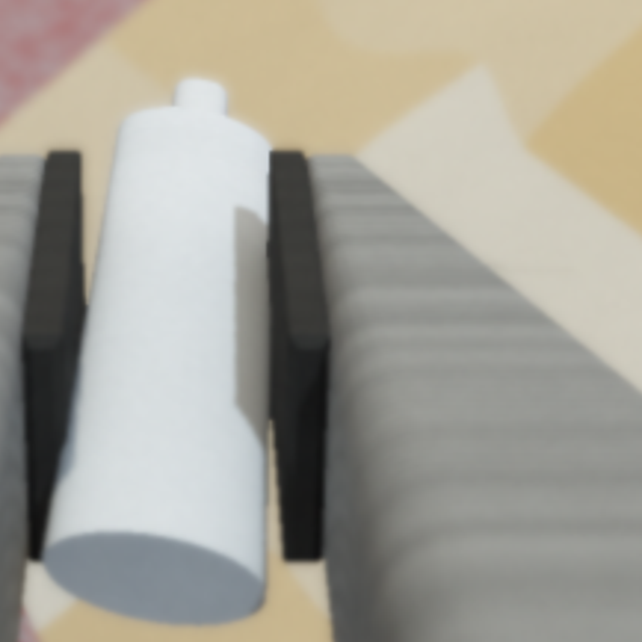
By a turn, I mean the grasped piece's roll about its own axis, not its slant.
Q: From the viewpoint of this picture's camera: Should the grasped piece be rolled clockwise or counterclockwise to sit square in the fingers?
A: Counterclockwise
